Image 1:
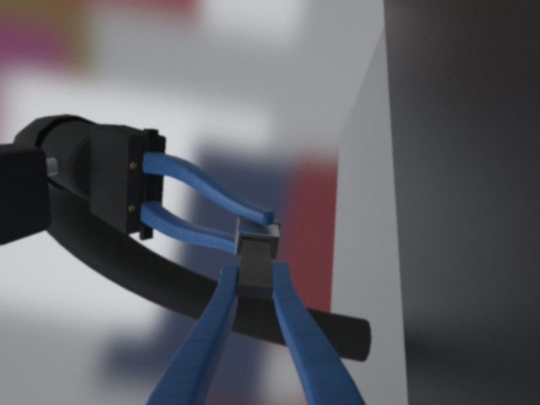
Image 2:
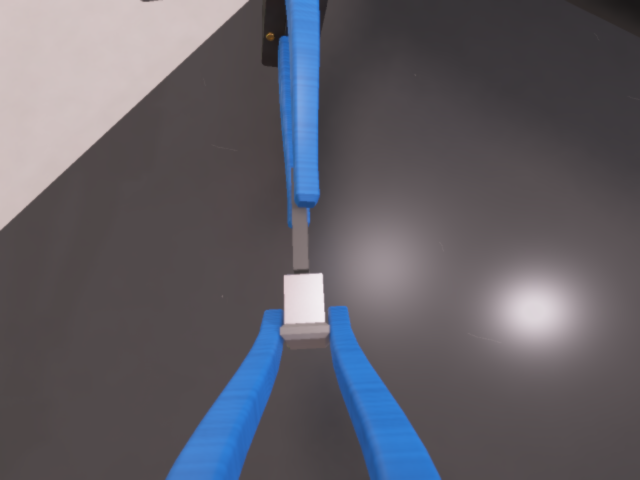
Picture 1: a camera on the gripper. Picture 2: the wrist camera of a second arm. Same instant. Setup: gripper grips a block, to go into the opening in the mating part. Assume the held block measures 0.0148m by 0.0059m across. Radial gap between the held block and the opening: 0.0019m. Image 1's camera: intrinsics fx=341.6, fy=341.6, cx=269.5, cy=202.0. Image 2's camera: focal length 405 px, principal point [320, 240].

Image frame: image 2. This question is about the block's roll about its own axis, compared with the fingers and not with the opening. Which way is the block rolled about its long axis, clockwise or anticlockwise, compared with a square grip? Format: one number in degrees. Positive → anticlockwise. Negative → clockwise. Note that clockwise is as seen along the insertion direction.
-12
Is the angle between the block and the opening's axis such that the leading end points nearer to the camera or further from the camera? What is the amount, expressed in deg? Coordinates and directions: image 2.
0 deg
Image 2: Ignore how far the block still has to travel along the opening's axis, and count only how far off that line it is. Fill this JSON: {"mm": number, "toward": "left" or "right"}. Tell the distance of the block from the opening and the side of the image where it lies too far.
{"mm": 1, "toward": "left"}
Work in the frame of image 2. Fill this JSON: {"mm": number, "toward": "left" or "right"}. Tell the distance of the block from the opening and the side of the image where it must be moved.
{"mm": 1, "toward": "right"}
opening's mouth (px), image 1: [257, 245]
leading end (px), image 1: [255, 246]
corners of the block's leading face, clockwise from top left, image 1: [243, 239], [269, 242], [268, 252], [241, 249]
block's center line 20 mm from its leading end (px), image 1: [255, 262]
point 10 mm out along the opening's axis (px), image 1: [257, 253]
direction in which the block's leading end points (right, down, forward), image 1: [-0.03, -0.28, 0.96]
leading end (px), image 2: [302, 275]
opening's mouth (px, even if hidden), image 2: [304, 282]
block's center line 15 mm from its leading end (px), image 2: [300, 241]
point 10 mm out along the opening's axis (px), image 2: [303, 259]
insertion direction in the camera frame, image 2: [0.05, 0.92, -0.39]
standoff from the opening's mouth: 3 mm
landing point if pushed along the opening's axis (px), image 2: [302, 282]
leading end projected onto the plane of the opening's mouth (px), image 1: [255, 244]
